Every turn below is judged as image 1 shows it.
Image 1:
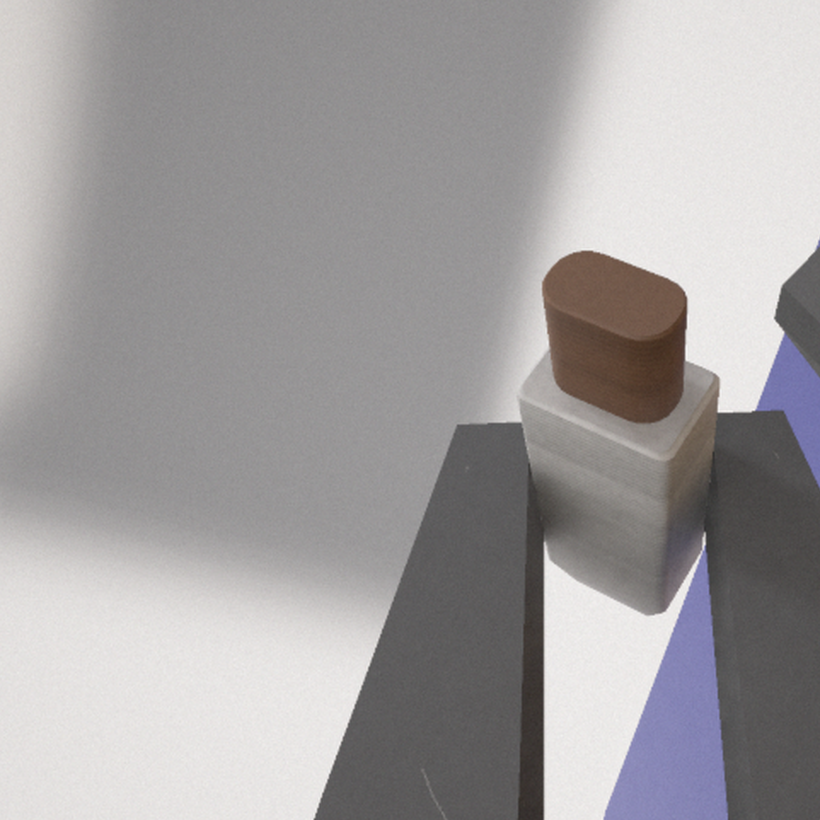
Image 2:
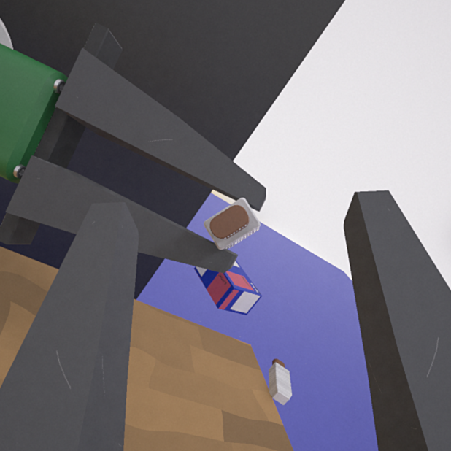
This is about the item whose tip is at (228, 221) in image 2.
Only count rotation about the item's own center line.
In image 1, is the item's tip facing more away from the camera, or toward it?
toward

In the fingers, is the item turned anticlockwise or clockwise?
clockwise
